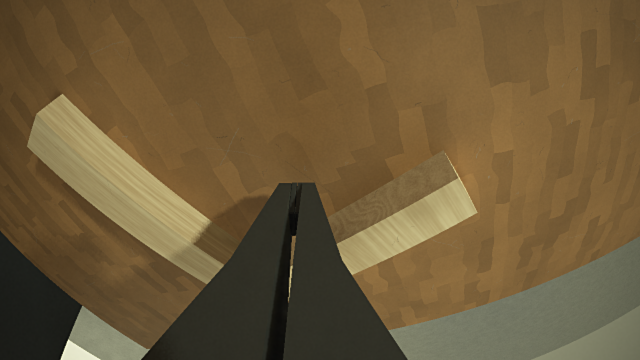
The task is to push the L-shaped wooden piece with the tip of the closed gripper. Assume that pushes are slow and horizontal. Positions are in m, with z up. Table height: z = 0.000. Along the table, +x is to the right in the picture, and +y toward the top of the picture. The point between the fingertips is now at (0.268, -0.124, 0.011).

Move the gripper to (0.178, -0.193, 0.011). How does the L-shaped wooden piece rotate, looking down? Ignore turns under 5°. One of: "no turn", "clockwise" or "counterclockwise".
no turn

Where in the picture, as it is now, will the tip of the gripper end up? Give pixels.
(157, 277)

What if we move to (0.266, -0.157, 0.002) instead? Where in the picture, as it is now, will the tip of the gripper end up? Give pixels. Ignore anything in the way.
(297, 235)

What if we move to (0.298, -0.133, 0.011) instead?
(372, 211)

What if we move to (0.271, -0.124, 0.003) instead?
(305, 181)
